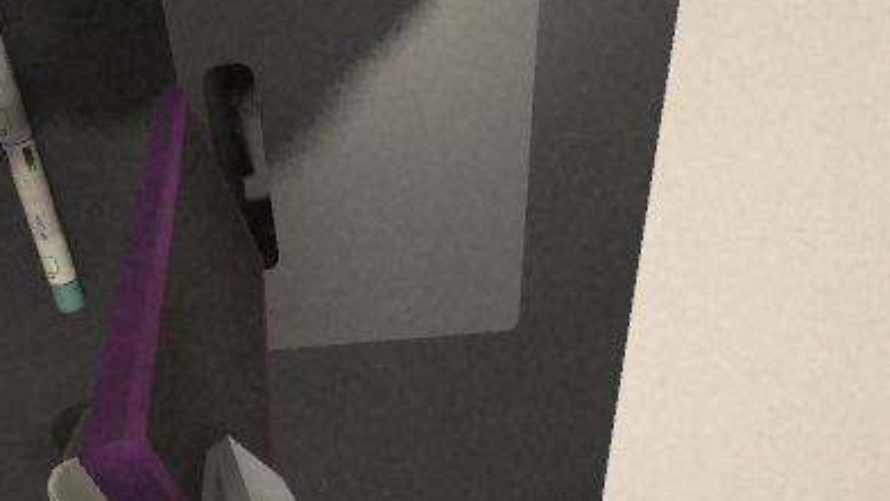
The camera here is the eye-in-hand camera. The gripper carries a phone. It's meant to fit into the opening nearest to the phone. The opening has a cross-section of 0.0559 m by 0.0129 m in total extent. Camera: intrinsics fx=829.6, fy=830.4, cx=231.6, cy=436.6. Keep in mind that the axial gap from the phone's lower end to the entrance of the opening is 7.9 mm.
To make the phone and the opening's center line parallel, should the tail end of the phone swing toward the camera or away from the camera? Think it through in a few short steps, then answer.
Tip at [213, 183]
50 mm back along its center line: [209, 278]
If it were straight, that would be at [185, 280]
The difference has a component of 7.2 px toward the camera
At about 4.19 px/mm, that's 7.2 / 4.19 = 1.7 mm
Its tail end leans asin(1.7 / 50) = 2° that way, so its tip points away from the camera
Final answer: away

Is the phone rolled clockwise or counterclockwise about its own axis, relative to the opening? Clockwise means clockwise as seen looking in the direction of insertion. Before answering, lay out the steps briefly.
Across its tip, its midline runs from [204, 187] to [222, 179]
Matched to the opening, that would run from [203, 184] to [223, 181]
So it's rolled about 15° counterclockwise
Final answer: counterclockwise

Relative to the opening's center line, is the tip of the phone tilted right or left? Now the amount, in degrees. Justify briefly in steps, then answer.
Tip at [213, 183]
50 mm back along its center line: [209, 278]
If it were straight, that would be at [185, 280]
The difference has a component of 22.7 px right
At about 4.8 px/mm, that's 22.7 / 4.8 = 4.7 mm
Its tail end leans asin(4.7 / 50) = 5° that way, so its tip points left
Final answer: 5° left

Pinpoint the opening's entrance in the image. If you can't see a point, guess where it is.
[243, 176]

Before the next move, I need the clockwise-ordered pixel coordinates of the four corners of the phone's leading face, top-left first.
[160, 99], [179, 89], [259, 257], [242, 264]

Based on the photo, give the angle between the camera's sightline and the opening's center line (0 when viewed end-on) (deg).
23

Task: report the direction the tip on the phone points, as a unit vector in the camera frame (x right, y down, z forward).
[0.00, -0.63, 0.77]

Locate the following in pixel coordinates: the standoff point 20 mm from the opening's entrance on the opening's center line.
[235, 208]

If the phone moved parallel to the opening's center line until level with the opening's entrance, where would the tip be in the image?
[216, 171]
